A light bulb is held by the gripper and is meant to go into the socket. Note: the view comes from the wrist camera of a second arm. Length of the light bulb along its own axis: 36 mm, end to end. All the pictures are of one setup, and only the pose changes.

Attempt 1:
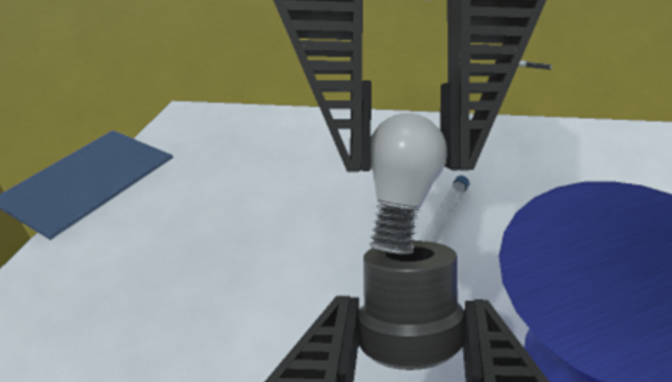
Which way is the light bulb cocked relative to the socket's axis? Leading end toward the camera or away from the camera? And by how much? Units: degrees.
Toward, 9.8 degrees
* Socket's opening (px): x=410, y=253
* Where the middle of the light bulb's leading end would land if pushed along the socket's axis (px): x=391, y=255
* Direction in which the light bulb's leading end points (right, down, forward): [-0.17, 0.97, -0.17]
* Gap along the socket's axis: 0.0015 m

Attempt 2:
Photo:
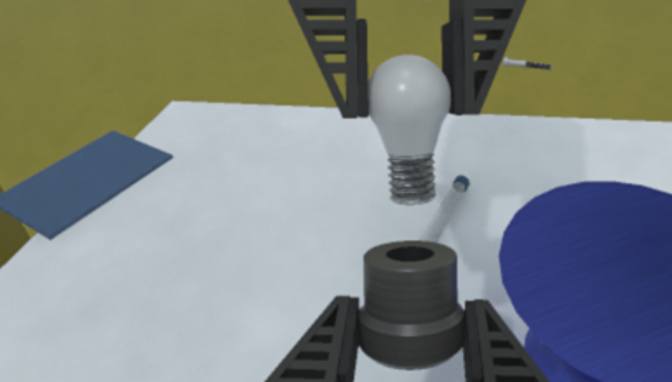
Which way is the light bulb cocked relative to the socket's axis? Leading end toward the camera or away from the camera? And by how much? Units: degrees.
Away, 4.1 degrees
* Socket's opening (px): x=410, y=253
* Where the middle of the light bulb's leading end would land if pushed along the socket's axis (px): x=414, y=260
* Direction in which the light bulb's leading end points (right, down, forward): [0.05, 1.00, 0.08]
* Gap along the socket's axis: 0.0155 m

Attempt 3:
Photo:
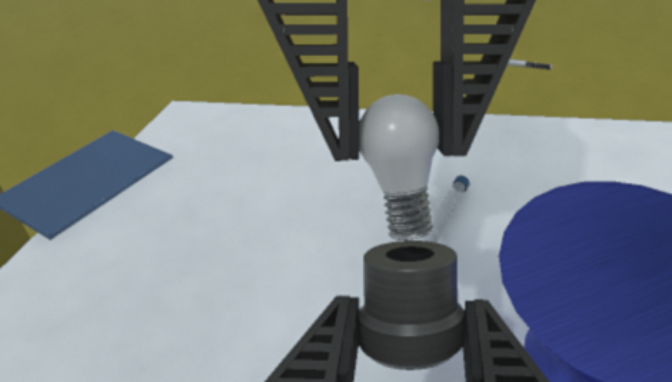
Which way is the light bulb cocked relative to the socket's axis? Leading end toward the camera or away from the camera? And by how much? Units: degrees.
Away, 1.1 degrees
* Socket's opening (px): x=410, y=253
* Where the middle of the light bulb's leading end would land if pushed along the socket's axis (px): x=411, y=255
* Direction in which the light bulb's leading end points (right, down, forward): [0.13, 0.99, 0.03]
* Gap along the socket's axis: 0.0059 m

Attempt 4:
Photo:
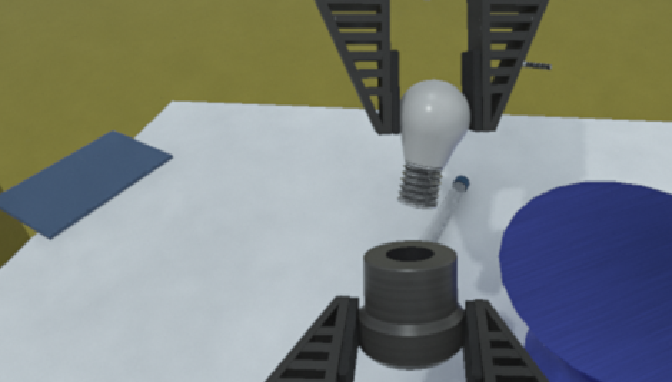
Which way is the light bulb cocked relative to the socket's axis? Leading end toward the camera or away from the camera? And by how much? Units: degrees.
Away, 0.8 degrees
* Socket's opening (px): x=410, y=253
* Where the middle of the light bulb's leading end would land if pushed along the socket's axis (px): x=417, y=238
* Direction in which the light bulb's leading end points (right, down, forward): [-0.18, 0.98, 0.02]
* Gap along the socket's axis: 0.0099 m

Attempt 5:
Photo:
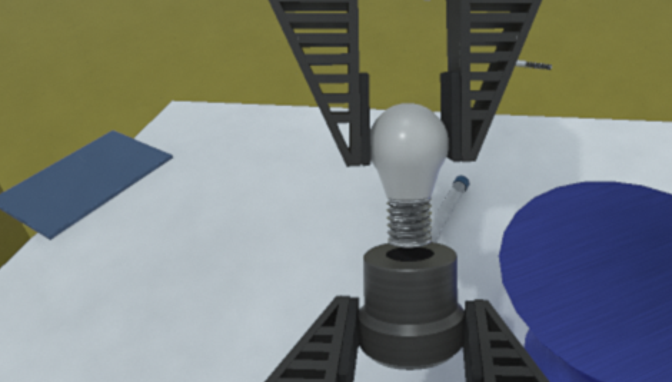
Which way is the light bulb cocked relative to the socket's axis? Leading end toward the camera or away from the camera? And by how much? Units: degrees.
0.0 degrees
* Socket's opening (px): x=410, y=253
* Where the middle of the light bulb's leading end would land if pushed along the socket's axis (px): x=410, y=253
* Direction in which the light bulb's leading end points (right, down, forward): [0.02, 1.00, 0.01]
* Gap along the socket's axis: 0.0033 m

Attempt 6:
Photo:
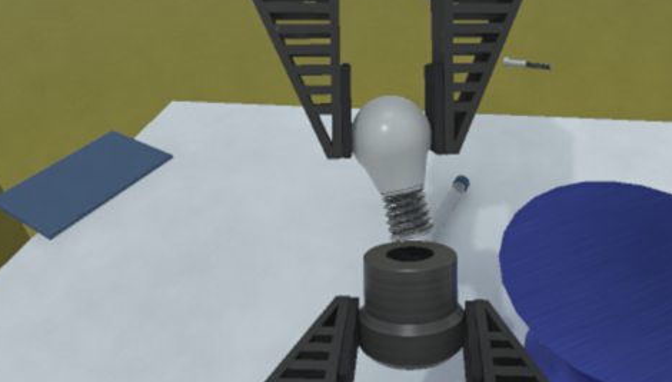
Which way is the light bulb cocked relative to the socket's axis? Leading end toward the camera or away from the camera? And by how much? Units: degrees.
Toward, 6.2 degrees
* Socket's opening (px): x=410, y=253
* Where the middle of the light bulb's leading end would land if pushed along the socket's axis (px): x=412, y=258
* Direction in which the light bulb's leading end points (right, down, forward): [0.22, 0.97, -0.10]
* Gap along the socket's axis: 0.0060 m
